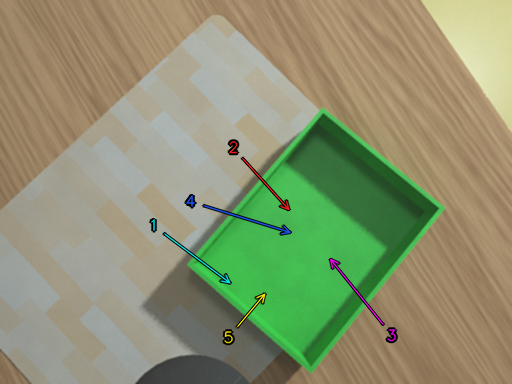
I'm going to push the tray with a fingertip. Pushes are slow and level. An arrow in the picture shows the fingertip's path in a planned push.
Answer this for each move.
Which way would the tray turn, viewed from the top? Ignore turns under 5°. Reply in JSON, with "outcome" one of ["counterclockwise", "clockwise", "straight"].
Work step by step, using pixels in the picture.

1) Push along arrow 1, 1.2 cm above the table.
Center of mass: (313, 236)
Path: (164, 233) to (229, 282)
Looking along the push, its line passes 8.6 cm right of the center of mass.
Pushing on the right turns it counterclockwise.
Answer: {"outcome": "counterclockwise"}
